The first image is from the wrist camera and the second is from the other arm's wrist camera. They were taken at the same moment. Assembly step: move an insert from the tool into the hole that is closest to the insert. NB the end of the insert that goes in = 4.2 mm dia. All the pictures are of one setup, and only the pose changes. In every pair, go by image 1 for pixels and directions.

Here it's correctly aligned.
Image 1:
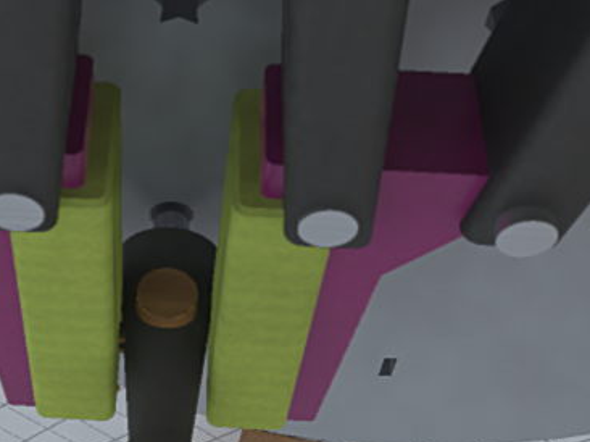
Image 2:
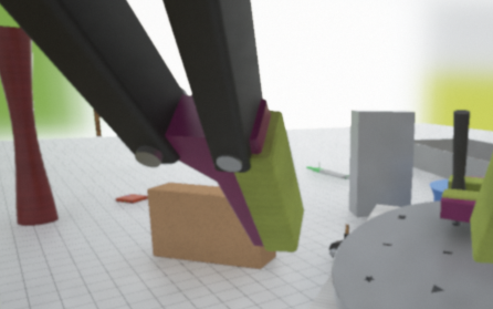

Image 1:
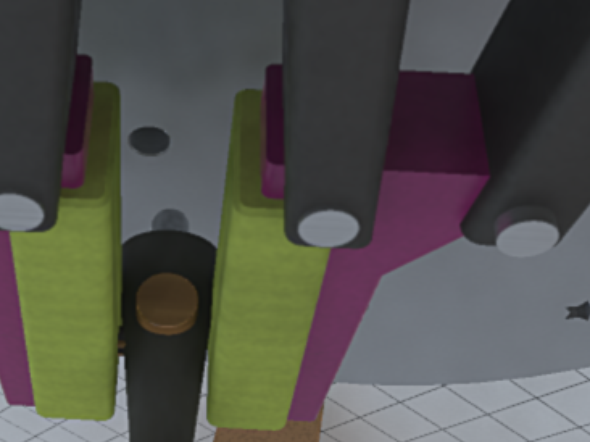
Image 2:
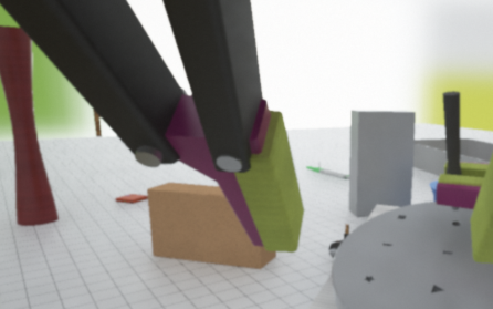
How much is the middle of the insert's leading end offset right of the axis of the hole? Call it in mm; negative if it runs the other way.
3
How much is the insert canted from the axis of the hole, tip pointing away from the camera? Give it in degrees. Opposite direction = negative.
-4
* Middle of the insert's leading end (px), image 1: [170, 217]

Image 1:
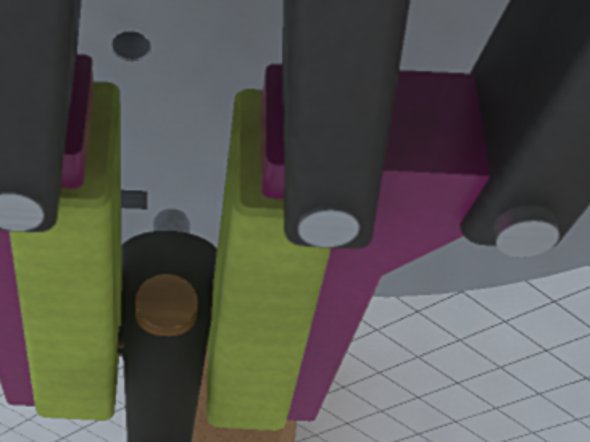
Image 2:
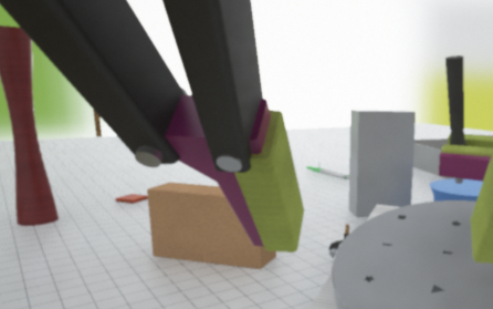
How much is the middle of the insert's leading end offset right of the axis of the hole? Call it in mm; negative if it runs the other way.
6
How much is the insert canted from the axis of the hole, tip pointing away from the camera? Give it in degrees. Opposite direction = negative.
-5
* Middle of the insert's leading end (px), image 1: [172, 216]

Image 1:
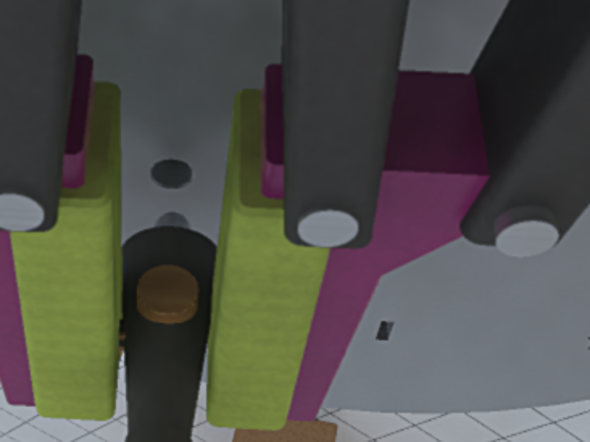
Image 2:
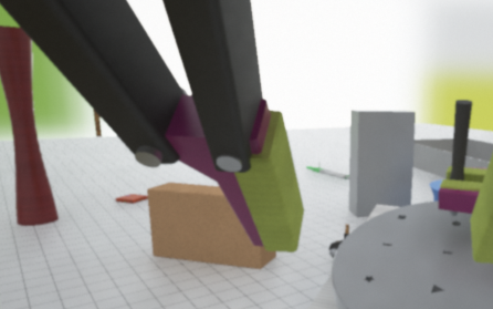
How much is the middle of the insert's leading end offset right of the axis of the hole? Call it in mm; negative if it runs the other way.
0
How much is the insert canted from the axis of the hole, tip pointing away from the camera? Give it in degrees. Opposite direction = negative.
2
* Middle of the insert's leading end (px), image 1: [172, 221]

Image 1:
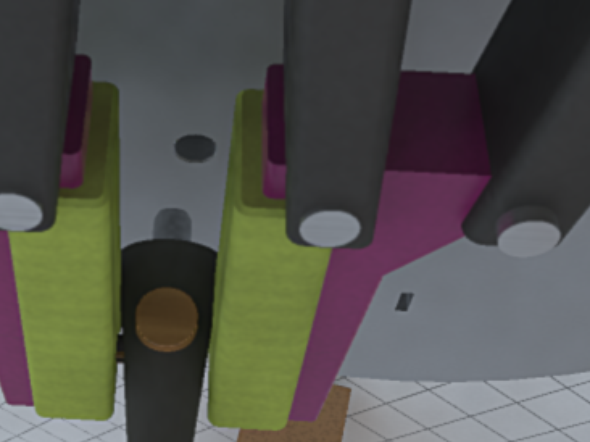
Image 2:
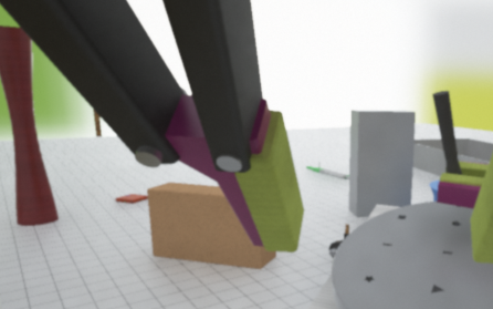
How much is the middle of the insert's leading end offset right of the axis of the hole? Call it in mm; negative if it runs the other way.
-2
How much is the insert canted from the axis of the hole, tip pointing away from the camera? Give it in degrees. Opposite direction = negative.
-11
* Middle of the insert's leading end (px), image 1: [173, 214]

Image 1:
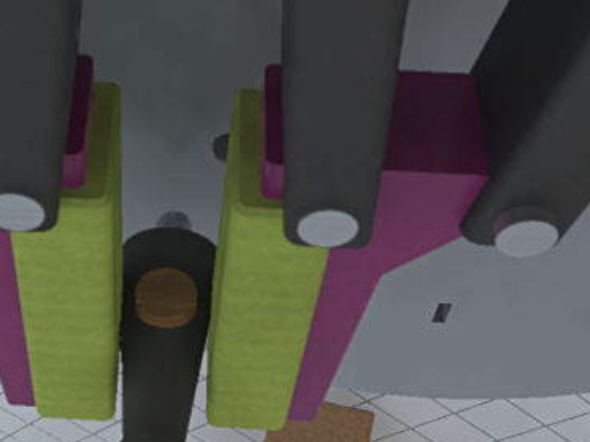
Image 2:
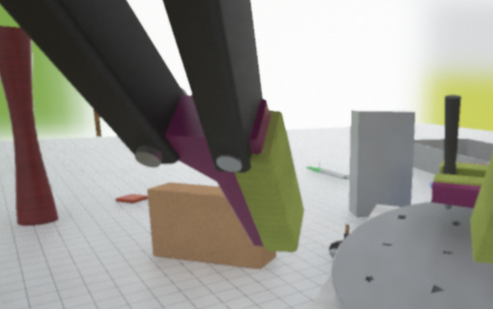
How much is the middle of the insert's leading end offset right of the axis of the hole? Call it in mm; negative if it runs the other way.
-6
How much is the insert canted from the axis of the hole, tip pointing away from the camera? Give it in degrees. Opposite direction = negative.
0
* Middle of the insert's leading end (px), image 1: [174, 220]
